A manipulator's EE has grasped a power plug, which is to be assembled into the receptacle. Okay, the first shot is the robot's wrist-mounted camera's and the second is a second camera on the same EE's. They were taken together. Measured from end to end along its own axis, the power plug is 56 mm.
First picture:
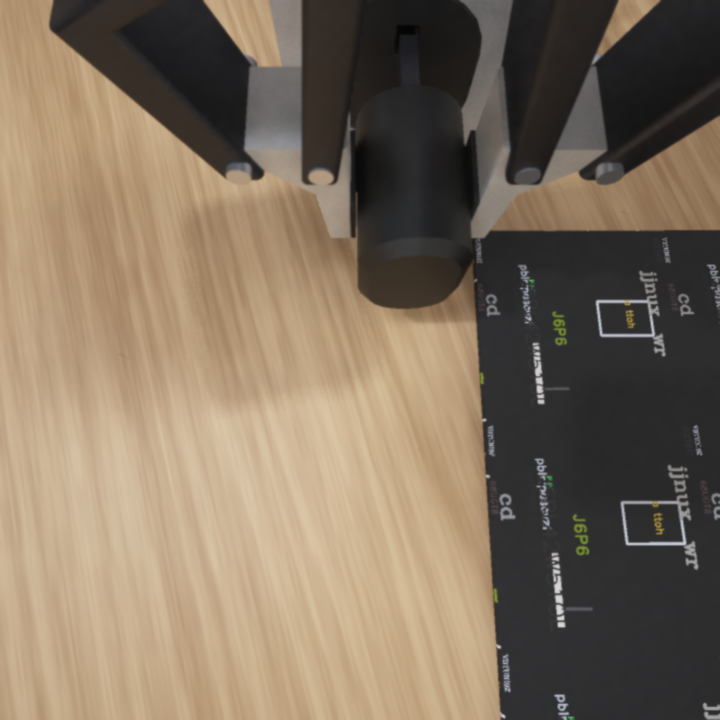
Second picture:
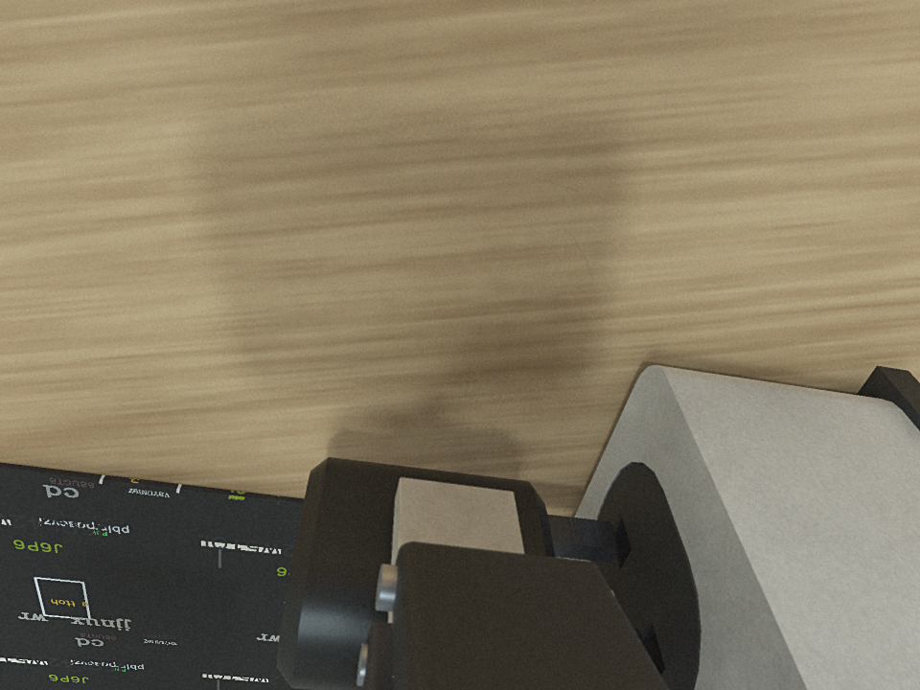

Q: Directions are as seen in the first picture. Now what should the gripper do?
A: It's lined up and straight, so push it straight in.
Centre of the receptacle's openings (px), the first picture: (402, 78)
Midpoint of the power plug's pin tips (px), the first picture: (403, 82)
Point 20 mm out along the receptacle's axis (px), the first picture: (405, 145)
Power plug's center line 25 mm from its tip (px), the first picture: (406, 167)
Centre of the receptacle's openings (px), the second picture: (634, 593)
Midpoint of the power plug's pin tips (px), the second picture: (626, 594)
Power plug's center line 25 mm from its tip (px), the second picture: (485, 580)
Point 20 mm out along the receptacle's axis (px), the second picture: (523, 582)
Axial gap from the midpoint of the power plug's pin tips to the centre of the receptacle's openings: 2 mm
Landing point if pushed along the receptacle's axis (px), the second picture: (635, 595)
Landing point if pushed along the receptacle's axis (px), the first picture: (402, 77)
